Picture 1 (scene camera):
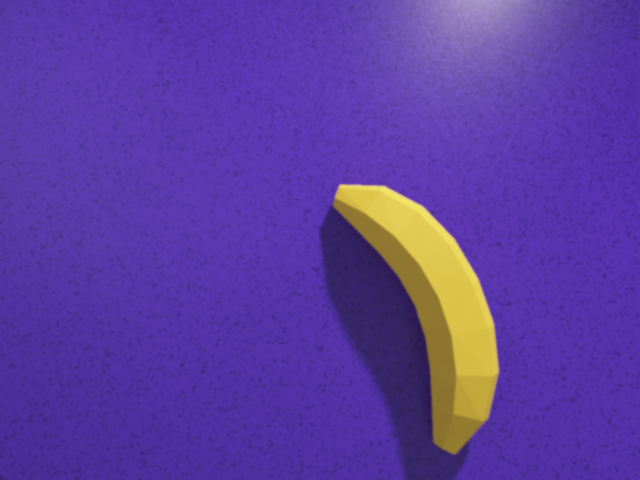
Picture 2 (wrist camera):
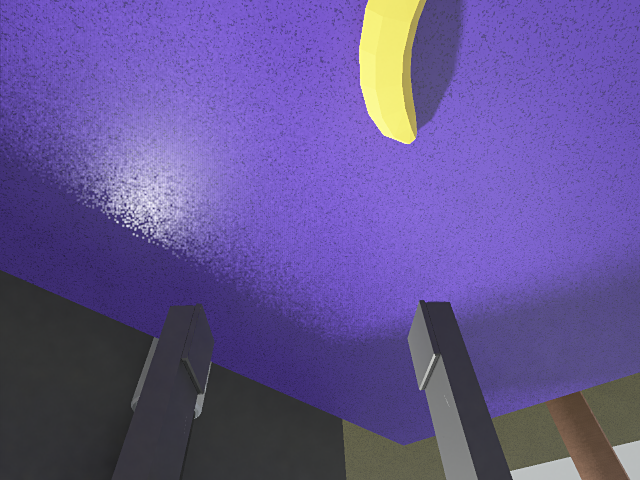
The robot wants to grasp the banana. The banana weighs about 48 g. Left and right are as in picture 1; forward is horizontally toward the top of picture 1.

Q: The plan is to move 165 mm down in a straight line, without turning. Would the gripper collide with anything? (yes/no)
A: yes
